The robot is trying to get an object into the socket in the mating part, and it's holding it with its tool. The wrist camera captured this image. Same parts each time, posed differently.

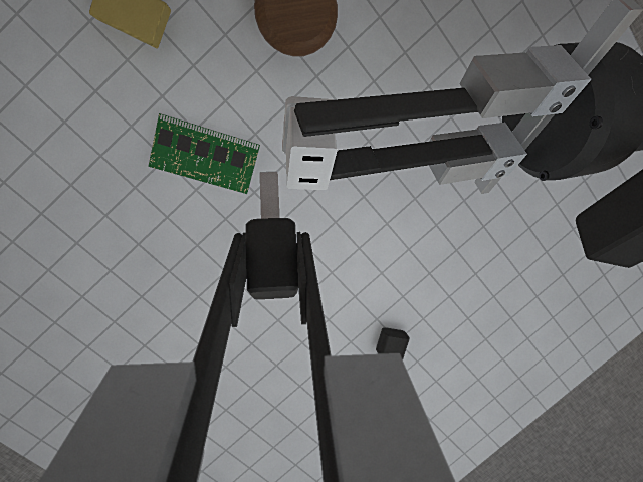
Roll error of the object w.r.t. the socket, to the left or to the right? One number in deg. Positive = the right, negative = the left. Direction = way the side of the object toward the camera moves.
-4

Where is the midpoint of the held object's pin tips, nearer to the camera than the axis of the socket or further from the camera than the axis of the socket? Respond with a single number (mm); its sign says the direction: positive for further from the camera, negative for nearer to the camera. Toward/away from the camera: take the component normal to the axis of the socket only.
-2.0

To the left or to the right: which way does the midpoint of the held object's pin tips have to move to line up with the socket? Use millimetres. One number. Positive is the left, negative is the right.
-15.3

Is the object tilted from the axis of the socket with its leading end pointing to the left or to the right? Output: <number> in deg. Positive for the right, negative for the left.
-1

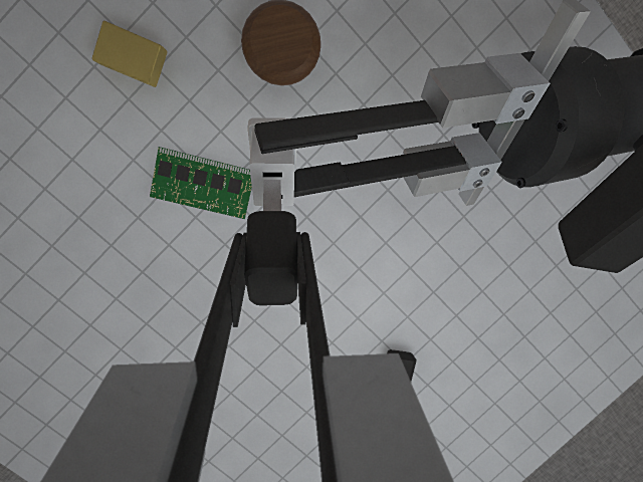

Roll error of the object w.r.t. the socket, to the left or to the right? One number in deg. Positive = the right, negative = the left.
0

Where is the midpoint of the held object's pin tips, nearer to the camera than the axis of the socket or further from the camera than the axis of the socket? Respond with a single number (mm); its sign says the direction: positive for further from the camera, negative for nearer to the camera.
0.0

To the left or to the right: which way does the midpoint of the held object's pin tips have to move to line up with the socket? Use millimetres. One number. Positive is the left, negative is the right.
0.0

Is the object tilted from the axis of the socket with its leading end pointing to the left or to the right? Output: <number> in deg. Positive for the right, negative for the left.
0

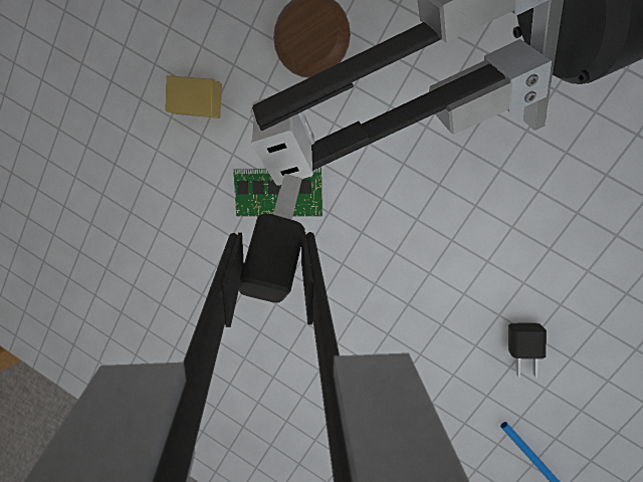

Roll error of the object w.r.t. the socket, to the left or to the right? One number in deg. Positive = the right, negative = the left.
34

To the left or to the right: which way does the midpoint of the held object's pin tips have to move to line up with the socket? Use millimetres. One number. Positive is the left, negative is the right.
2.7

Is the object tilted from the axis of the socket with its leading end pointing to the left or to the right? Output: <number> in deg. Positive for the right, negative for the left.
13

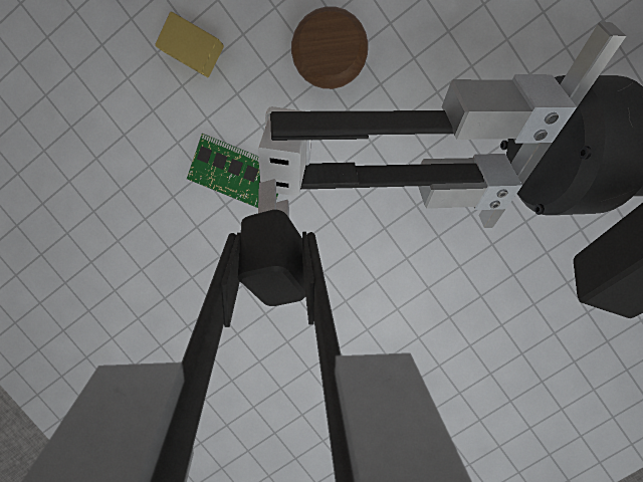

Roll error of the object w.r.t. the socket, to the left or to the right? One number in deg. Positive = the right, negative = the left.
-22

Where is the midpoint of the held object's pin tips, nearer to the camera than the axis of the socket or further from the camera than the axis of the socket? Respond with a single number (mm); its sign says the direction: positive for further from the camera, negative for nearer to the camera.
-0.5

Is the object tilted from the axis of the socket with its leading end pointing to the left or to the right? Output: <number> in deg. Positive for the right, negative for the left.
-11

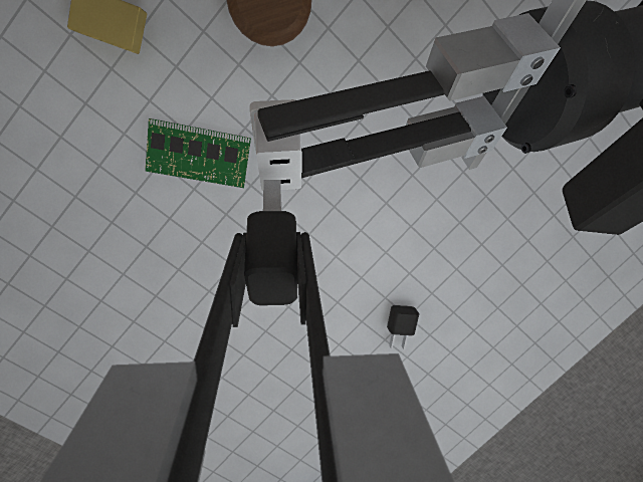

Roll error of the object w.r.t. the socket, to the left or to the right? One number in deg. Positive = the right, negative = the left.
1

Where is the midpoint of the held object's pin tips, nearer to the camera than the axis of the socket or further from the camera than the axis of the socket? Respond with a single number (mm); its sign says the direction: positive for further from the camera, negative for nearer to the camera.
3.5

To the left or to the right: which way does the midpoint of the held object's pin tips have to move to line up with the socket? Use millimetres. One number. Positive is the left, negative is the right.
-3.5

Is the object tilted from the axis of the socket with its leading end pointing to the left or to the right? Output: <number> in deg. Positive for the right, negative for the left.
4

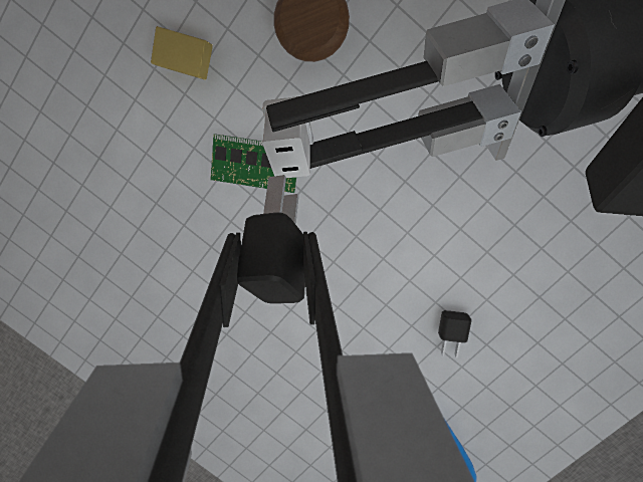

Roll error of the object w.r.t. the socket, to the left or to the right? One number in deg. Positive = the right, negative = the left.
-10

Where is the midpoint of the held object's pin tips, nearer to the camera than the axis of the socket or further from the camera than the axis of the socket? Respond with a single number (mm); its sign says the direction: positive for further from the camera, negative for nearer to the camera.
-13.4

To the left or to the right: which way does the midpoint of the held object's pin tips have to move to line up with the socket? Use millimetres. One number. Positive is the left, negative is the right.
-0.7

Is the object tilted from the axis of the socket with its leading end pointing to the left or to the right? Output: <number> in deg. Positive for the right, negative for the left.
4

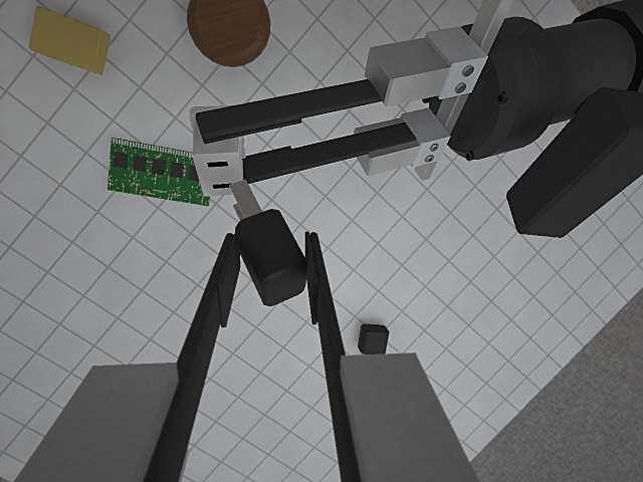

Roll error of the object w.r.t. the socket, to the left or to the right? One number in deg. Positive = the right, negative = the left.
0

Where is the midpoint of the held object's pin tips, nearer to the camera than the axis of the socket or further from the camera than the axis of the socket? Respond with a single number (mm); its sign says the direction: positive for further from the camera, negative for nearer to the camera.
-1.5

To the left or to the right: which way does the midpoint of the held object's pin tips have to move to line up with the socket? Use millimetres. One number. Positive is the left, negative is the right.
6.7

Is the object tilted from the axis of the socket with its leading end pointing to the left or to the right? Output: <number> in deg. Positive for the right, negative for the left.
-19

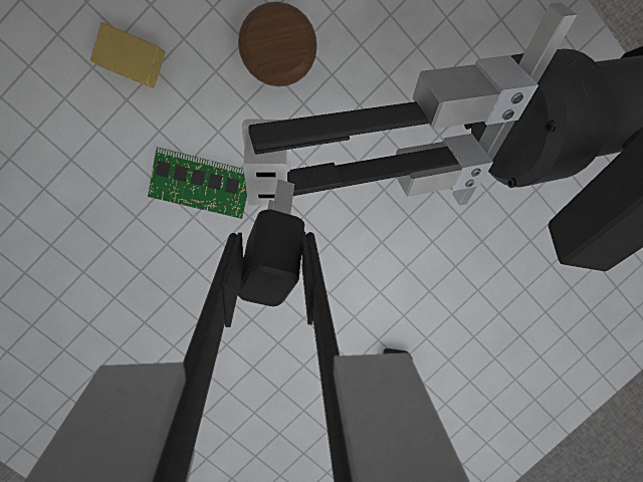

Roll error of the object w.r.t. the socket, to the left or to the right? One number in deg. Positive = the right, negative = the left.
17

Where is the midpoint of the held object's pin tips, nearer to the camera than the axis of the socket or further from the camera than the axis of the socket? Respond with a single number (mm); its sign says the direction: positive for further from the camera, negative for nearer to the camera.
-2.5

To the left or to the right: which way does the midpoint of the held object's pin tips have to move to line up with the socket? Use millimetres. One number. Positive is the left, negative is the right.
5.7

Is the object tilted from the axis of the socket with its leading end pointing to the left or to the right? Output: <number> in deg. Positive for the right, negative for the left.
7
